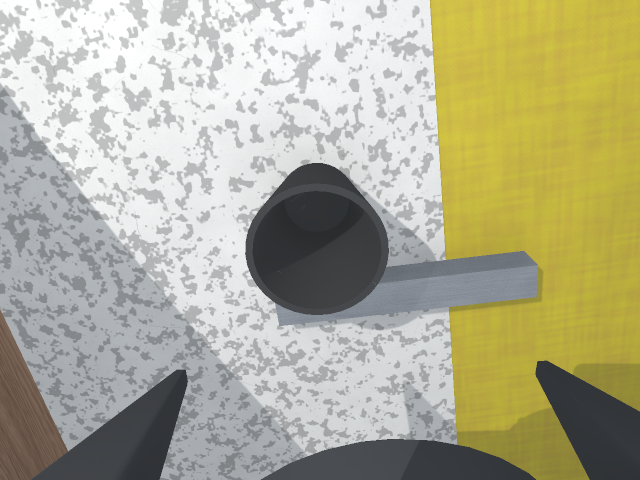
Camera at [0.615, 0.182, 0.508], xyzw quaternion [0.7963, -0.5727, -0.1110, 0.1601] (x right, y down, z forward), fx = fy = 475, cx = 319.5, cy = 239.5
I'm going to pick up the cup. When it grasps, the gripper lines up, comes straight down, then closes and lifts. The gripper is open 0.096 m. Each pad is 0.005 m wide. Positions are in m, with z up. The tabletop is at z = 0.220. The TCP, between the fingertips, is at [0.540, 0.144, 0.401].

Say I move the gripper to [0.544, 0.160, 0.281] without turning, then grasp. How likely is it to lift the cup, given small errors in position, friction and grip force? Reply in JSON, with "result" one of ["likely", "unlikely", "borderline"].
{"result": "likely"}

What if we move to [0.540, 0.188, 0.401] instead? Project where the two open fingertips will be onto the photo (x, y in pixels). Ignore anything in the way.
[23, 333] and [387, 324]
